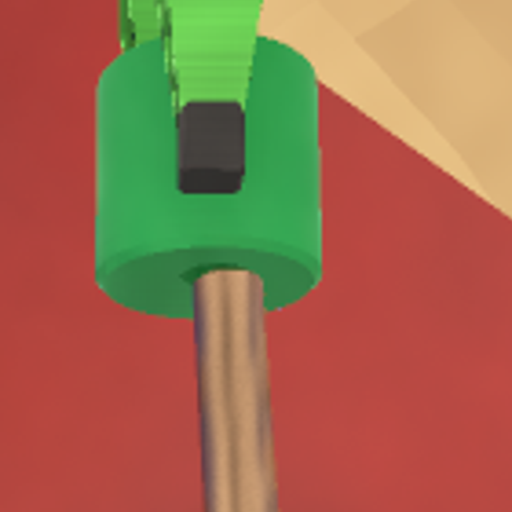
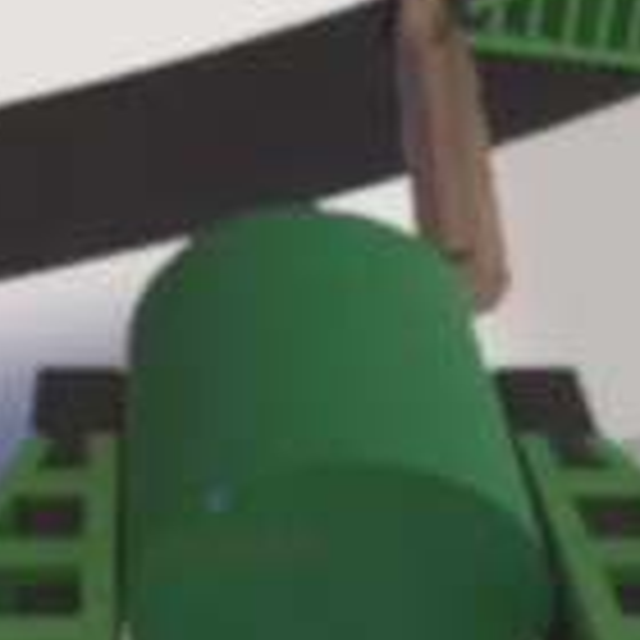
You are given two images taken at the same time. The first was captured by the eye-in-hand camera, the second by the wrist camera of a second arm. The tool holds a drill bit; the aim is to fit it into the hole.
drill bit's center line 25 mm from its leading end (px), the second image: [447, 154]
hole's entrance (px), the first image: [216, 276]
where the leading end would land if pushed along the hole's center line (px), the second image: [477, 327]
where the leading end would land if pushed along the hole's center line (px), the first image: [226, 241]
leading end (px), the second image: [465, 291]
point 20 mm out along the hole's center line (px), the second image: [320, 215]
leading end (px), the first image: [226, 279]
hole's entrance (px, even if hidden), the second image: [341, 329]
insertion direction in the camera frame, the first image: [0.01, -0.98, 0.20]
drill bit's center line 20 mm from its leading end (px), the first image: [234, 407]
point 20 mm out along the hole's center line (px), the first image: [217, 396]
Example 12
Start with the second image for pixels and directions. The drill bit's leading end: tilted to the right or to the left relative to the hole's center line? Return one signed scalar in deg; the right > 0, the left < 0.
-6
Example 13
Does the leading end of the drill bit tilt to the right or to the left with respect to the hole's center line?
left
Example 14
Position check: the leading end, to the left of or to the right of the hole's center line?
right
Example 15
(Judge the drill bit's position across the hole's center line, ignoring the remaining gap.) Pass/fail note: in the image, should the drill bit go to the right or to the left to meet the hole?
To the left
